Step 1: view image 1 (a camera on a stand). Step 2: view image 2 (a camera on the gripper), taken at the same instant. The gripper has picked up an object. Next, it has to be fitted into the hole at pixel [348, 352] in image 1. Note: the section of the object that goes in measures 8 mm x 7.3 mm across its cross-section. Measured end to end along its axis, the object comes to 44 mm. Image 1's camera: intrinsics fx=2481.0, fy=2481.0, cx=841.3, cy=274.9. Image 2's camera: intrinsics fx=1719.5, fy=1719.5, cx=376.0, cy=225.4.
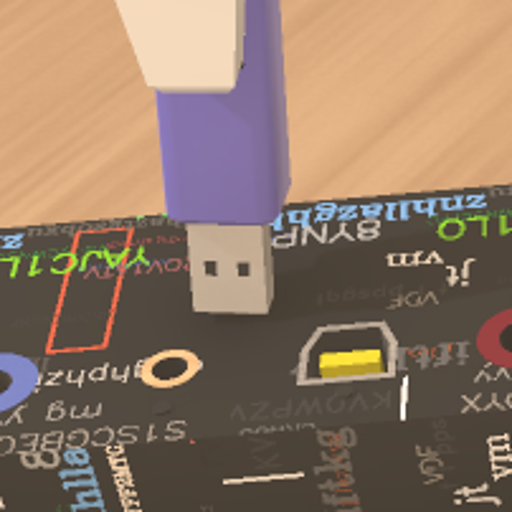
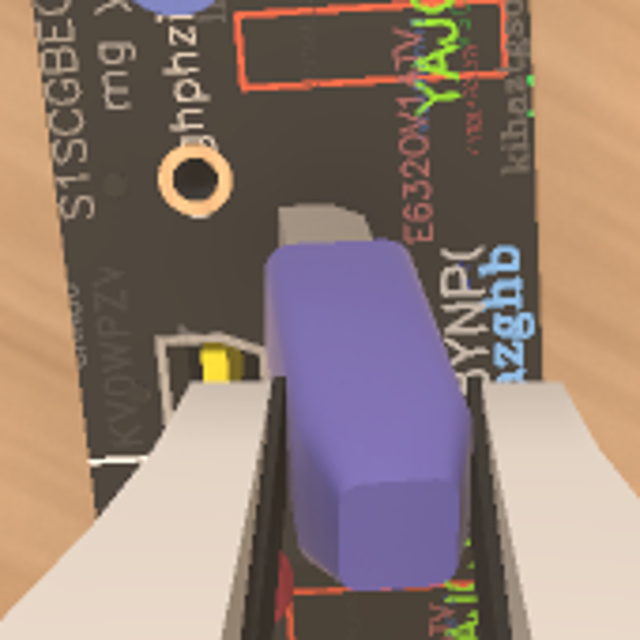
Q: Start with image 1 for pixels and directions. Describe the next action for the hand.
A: Swing the object's rear end 8° left and 7° closer to the camera, pivoting on its tip. Turn it 4° counterclockwise, as seen from its rear end. Shift the object 10.3 mm right and 12.8 mm closer to the camera. Then guide it straight in.

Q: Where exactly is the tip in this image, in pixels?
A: (236, 297)

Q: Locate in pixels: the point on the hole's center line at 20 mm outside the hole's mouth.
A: (316, 203)

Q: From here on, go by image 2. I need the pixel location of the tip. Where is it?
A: (321, 247)

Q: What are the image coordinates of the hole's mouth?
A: (215, 389)

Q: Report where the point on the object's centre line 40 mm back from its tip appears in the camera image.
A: (389, 500)

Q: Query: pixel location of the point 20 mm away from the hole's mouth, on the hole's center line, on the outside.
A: (189, 491)

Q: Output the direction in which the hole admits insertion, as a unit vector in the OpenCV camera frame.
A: [0.01, -0.30, 0.95]

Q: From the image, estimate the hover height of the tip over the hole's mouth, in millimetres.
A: 0.9 mm

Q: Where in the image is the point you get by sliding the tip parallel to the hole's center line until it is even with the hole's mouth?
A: (321, 243)

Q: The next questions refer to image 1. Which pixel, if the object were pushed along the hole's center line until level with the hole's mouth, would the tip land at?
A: (238, 304)

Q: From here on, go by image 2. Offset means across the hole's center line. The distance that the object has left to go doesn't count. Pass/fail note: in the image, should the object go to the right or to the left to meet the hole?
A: To the left

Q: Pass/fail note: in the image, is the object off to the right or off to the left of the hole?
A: Off to the right
